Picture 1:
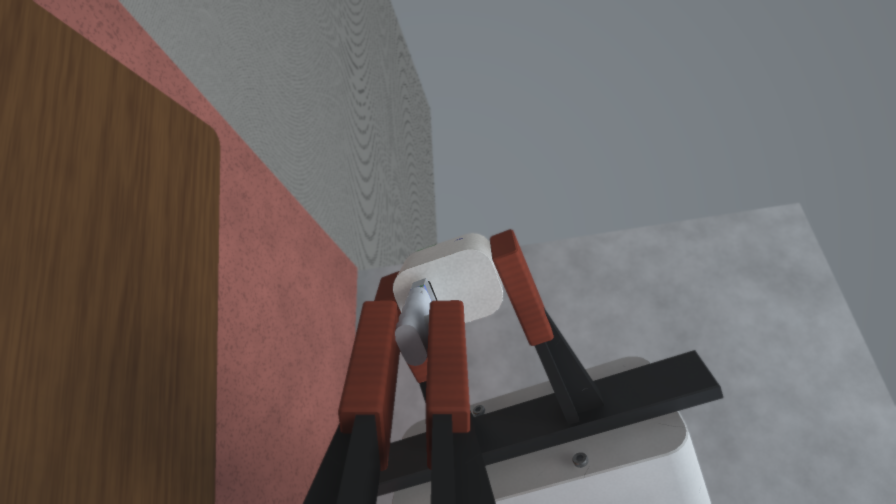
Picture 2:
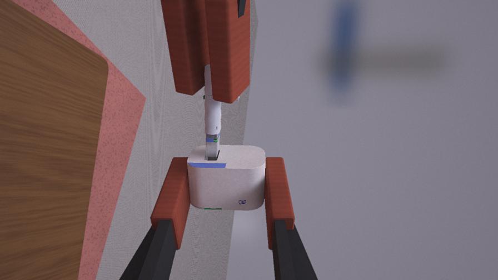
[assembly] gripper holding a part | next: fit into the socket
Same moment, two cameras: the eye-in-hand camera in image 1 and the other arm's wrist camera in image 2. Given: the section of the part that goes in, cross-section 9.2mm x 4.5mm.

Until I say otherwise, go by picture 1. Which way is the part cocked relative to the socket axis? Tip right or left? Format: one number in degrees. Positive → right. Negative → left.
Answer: -1
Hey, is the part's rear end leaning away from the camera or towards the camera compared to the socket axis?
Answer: towards
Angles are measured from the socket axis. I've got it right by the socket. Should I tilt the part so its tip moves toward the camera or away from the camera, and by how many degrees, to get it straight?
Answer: Tip toward the camera, 2°
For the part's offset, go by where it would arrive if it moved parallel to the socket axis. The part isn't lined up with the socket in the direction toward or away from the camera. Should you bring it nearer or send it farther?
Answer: Farther
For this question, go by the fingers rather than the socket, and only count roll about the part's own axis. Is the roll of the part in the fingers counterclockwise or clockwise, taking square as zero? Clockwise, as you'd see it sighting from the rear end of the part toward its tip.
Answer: counterclockwise
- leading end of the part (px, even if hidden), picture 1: (425, 293)
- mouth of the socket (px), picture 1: (427, 298)
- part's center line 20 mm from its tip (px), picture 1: (418, 320)
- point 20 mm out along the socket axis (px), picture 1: (417, 327)
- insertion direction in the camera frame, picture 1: [0.09, -0.26, 0.96]
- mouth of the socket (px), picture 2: (212, 154)
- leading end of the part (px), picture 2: (212, 152)
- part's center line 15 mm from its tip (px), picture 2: (213, 117)
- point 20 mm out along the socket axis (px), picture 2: (210, 107)
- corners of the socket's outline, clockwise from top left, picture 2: (207, 149), (220, 149), (217, 160), (203, 160)
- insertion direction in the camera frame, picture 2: [-0.01, 0.93, 0.37]
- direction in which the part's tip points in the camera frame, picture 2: [-0.05, 0.94, 0.35]
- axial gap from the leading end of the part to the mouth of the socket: 0.3 mm
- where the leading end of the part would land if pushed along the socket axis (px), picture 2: (212, 153)
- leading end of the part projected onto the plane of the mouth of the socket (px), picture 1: (425, 293)
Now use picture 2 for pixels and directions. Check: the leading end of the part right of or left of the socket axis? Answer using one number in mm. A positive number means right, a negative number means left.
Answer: 0.3
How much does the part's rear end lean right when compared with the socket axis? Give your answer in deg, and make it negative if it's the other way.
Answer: 2
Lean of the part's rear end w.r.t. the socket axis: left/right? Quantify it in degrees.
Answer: 2° right
